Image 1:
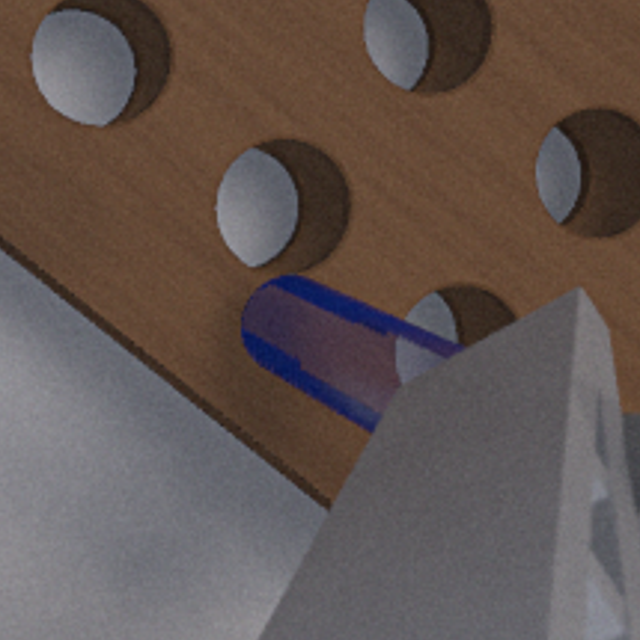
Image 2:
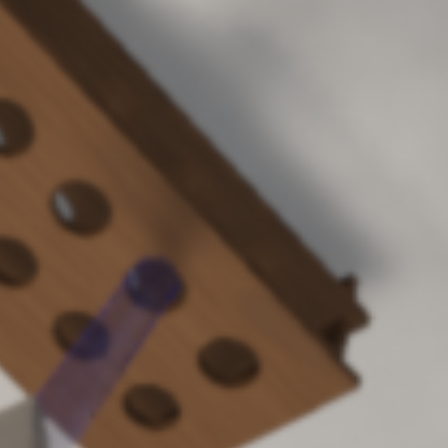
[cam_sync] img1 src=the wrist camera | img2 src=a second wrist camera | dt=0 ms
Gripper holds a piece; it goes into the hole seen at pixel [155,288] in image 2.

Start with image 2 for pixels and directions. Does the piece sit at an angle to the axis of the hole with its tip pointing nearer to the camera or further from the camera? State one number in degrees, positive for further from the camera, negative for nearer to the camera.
5
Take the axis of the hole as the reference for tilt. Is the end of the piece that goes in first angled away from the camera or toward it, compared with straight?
away
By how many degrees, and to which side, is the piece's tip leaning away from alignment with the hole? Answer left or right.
5 degrees, right
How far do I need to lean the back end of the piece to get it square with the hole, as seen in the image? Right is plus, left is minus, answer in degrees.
5°
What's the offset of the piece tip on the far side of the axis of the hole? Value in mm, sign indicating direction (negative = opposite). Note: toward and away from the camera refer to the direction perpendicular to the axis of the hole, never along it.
-11
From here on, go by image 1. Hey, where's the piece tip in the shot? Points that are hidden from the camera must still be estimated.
(286,322)
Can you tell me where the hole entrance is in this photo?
(284,206)
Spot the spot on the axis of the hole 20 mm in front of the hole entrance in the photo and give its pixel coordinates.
(328,206)
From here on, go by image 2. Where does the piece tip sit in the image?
(158,275)
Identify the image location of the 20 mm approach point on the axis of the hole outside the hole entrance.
(129,344)
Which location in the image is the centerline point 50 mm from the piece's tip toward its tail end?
(60,413)
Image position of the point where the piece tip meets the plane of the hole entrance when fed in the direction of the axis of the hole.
(171,247)
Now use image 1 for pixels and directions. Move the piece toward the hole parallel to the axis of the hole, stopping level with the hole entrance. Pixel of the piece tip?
(265,318)
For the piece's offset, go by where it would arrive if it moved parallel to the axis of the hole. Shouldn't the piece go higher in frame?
Yes
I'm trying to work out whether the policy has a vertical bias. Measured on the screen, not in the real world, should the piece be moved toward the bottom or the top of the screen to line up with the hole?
Top
